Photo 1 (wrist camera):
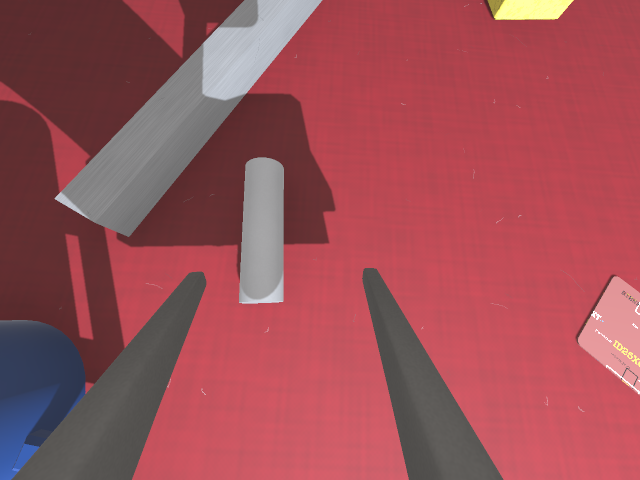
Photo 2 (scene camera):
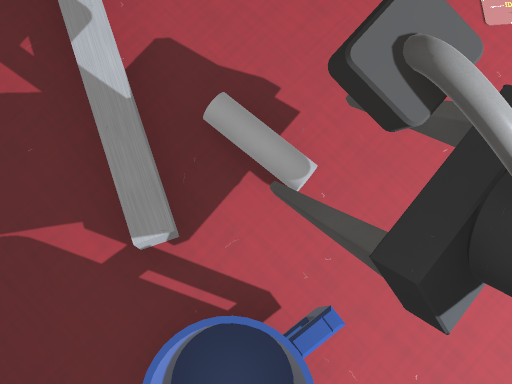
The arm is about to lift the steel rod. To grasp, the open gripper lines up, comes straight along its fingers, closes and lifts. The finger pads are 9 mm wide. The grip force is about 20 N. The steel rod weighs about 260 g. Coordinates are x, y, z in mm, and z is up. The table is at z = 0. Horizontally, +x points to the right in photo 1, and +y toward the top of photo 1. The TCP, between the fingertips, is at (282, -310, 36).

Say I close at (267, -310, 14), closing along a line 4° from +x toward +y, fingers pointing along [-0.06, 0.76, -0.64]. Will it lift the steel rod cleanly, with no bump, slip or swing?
Yes.
